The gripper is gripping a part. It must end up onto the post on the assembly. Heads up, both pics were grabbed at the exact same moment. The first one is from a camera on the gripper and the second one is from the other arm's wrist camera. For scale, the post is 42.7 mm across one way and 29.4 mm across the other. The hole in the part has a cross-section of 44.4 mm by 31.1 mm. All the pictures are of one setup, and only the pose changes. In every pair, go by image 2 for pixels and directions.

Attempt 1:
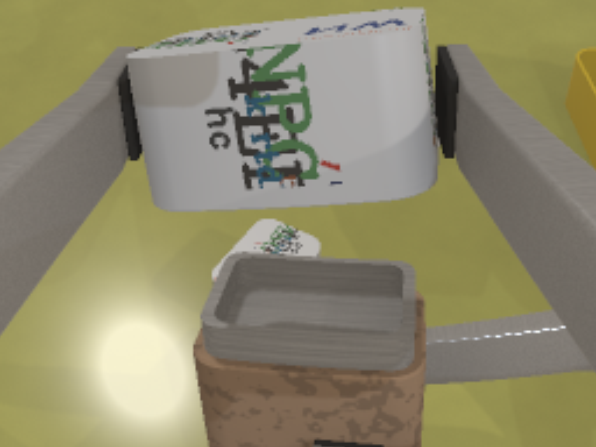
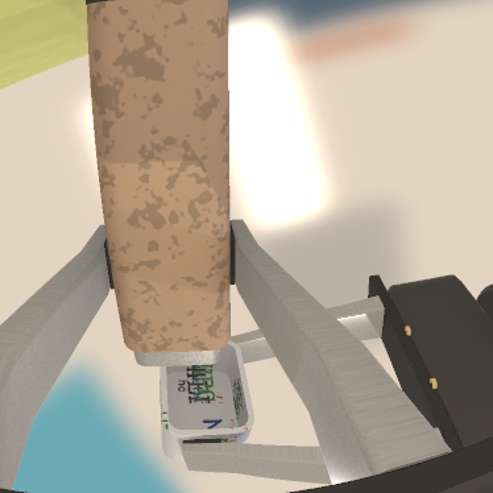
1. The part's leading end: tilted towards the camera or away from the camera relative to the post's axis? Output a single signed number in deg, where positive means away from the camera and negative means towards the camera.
-8
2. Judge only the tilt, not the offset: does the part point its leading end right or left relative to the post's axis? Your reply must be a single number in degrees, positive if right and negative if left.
6
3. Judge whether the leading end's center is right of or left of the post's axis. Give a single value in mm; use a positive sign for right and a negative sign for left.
8.1
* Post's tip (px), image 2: (179, 325)

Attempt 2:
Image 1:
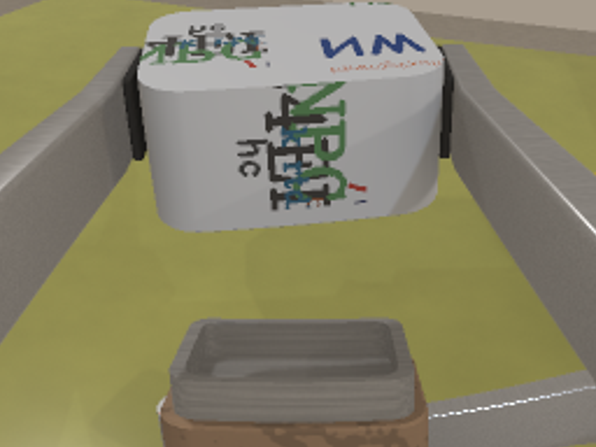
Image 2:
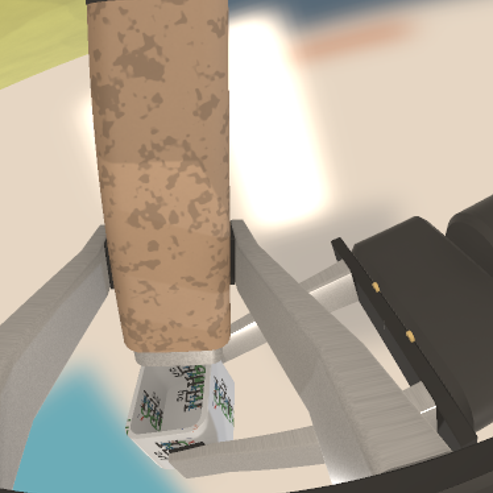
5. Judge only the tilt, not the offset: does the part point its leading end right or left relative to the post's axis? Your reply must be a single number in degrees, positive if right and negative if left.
-22
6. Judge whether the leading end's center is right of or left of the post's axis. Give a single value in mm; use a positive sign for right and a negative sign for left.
-6.3
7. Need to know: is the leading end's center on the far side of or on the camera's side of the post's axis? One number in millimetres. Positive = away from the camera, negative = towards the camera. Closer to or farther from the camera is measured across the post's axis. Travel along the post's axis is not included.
-0.2
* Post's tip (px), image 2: (179, 325)
